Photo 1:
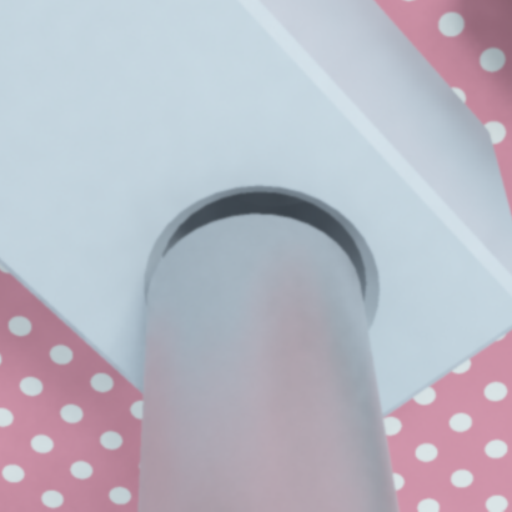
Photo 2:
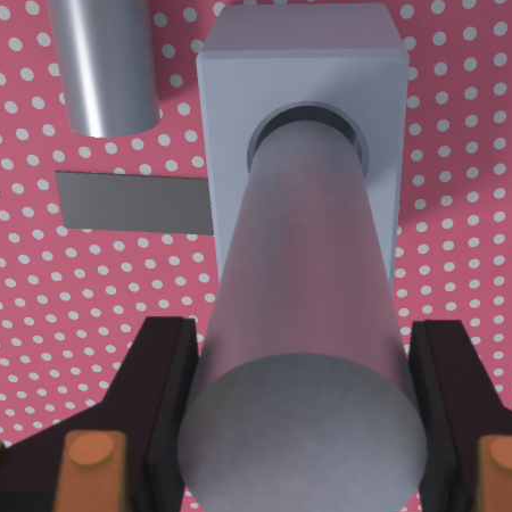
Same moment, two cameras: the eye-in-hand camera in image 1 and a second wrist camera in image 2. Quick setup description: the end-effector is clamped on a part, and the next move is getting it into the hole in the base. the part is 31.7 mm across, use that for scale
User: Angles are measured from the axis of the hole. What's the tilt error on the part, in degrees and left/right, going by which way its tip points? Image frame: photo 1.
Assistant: 5° left
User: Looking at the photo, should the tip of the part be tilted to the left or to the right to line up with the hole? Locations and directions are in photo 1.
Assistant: To the right.
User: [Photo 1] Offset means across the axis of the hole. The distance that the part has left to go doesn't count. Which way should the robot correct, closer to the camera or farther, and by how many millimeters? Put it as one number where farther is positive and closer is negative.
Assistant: +1.6 mm
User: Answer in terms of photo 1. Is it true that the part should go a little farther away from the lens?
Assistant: Yes
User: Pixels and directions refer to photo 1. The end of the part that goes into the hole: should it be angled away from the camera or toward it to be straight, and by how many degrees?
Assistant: Away from the camera, 5°
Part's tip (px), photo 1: (254, 303)
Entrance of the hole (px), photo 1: (261, 290)
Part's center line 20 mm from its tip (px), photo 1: (260, 392)
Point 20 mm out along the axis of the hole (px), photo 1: (256, 364)
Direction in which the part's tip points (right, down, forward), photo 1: [-0.07, -0.53, 0.85]
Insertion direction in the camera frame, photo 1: [0.01, -0.45, 0.89]
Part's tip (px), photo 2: (306, 176)
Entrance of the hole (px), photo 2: (307, 161)
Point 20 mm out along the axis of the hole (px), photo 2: (307, 190)
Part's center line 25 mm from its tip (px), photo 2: (305, 205)
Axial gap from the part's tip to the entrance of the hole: 6.5 mm
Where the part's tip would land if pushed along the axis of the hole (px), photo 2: (306, 167)
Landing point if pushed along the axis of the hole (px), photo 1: (256, 281)
